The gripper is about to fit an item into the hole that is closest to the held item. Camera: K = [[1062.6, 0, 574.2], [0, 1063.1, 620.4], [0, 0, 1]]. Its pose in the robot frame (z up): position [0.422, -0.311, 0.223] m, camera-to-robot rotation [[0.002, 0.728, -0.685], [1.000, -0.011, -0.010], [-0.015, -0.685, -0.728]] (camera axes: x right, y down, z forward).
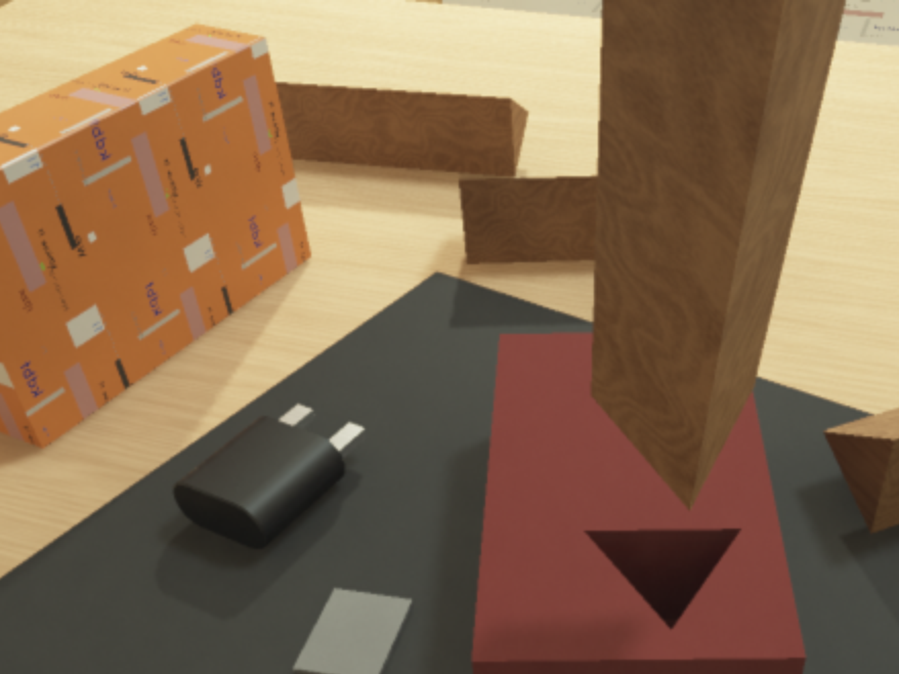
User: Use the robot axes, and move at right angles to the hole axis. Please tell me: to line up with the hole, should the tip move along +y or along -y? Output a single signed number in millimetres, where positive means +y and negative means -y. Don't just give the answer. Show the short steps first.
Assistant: Move right ≈ -0.9 mm, along [0.11, 0.99, 0.00]
Move to the far side ≈ 7.4 mm, along [-0.99, 0.11, 0.00]
y: -0.9 × 0.99 + 7.4 × 0.11 = -0.1 mm
Answer: -0.1
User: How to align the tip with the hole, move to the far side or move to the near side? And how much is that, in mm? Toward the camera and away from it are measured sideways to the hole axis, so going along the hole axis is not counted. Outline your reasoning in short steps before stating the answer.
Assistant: Tip at (678, 429), hole at (665, 561)
Gap along the axis ≈ 46.2 mm
Pushed straight in, it lands at (667, 582)
Its miss has a component of 20.6 px to the near side
Scale that way ≈ 2.78 px/mm
Offset = 20.6 / 2.78 = 7.4 mm
Answer: far side, 7.4 mm
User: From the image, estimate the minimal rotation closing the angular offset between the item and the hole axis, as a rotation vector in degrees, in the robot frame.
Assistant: [1, -16, 0]
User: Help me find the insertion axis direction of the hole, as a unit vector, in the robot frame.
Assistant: [0.00, 0.00, -1.00]
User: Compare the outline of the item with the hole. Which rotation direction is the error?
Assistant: Counterclockwise
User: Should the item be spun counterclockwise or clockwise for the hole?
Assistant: Clockwise
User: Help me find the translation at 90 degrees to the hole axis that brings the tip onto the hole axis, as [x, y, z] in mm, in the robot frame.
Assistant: [-7.4, -0.1, 0.0]
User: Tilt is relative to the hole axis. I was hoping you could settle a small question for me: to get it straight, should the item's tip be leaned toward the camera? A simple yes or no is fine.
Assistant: Yes
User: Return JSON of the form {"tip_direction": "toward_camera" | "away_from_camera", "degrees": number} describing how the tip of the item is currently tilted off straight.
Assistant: {"tip_direction": "away_from_camera", "degrees": 16}
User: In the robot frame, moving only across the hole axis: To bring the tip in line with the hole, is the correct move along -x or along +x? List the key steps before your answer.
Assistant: Move right ≈ -0.9 mm, along [0.11, 0.99, 0.00]
Move to the far side ≈ 7.4 mm, along [-0.99, 0.11, 0.00]
x: -0.9 × 0.11 + 7.4 × -0.99 = -7.4 mm
Answer: -x
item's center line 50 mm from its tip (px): (704, 253)
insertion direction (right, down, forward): [0.01, 0.69, 0.73]
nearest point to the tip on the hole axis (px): (675, 409)
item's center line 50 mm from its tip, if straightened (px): (693, 204)
